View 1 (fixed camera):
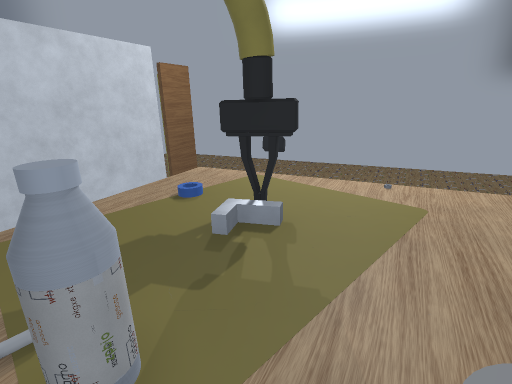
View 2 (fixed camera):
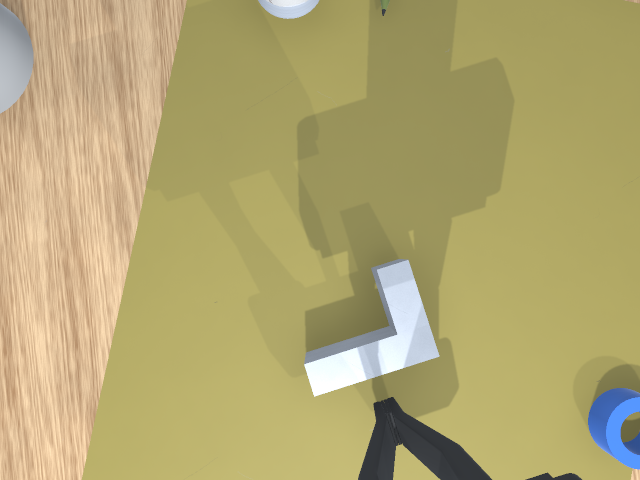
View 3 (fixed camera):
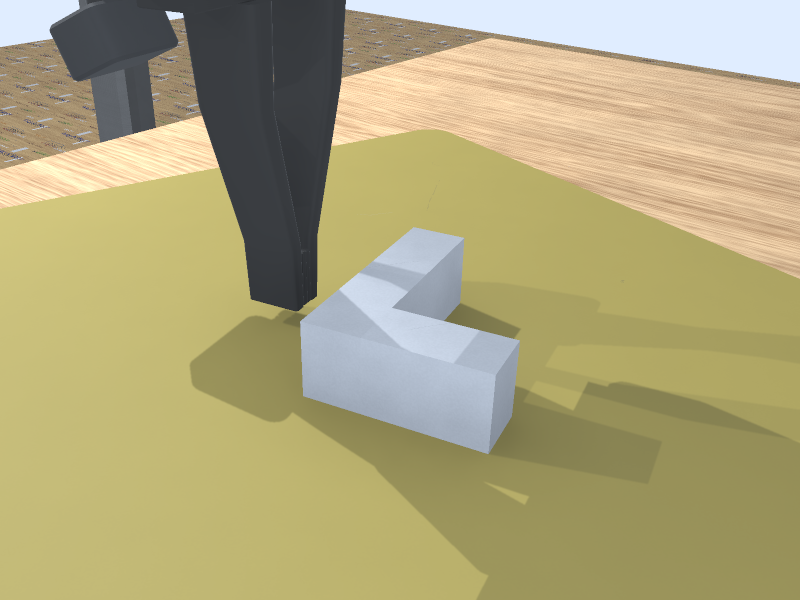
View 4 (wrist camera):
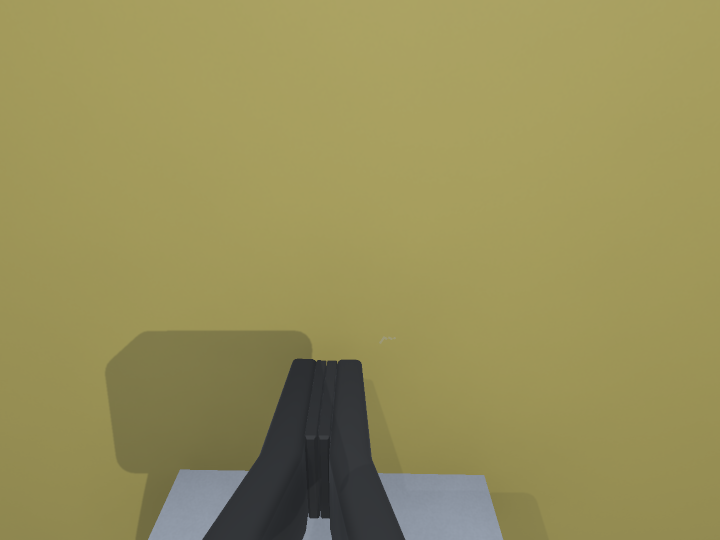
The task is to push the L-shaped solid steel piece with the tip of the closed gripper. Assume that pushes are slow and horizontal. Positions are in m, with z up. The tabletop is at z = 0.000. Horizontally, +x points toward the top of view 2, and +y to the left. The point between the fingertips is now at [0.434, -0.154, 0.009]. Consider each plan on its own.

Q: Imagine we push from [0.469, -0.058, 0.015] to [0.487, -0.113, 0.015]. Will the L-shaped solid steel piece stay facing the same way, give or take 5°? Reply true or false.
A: true

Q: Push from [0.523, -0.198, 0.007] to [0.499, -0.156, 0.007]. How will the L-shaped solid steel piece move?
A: It slides along with almost no turn.

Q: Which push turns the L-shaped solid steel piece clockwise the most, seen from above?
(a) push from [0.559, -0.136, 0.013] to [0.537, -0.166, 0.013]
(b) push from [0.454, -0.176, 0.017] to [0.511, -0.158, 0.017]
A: (a)

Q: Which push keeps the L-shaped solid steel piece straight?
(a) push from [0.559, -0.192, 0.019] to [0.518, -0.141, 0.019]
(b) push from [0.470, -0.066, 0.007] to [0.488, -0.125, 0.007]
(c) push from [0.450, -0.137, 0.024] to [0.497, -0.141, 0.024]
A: (b)

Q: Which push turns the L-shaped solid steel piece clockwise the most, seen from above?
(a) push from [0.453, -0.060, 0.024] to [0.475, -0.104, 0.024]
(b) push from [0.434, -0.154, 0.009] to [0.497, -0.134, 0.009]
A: (b)

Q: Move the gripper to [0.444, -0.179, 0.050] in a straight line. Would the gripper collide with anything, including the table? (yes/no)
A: no

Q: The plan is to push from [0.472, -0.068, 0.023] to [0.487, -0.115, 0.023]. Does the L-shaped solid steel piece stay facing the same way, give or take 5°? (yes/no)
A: yes

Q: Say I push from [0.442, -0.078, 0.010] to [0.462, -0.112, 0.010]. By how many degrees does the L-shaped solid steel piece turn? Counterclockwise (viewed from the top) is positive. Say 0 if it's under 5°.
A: 0

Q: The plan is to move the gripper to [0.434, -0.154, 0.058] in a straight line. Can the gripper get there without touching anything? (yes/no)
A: yes

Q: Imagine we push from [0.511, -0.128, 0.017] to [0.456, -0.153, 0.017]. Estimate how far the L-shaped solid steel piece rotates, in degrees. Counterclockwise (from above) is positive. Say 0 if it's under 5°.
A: 26
